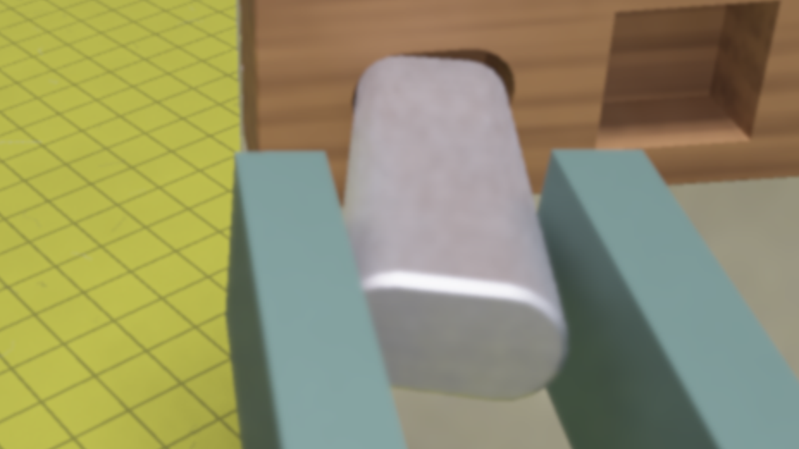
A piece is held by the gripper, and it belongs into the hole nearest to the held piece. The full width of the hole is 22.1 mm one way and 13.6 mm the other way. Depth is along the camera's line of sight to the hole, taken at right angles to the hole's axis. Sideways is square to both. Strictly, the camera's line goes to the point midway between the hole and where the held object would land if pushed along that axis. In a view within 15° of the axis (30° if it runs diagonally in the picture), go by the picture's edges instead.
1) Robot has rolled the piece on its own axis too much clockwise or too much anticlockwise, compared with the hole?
clockwise

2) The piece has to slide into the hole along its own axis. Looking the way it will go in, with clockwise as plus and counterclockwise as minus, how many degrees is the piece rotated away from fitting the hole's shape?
+4.3°

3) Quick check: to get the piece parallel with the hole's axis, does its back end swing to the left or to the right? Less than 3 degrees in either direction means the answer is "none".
right

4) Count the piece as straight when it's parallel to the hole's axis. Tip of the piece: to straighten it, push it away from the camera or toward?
Toward

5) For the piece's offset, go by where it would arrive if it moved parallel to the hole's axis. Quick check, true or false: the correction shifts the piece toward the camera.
False

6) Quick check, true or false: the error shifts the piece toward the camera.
True

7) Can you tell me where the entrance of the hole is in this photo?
(433, 95)

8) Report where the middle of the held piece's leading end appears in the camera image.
(430, 96)

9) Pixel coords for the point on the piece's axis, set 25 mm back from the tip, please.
(434, 163)

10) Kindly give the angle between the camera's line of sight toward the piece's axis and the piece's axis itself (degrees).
18.0 degrees

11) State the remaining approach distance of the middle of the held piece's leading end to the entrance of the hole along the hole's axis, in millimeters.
2.4 mm

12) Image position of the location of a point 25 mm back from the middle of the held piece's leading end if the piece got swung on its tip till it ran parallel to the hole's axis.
(479, 196)

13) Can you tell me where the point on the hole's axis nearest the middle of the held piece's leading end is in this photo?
(437, 104)

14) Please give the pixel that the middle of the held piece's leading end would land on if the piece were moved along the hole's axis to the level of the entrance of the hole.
(426, 88)
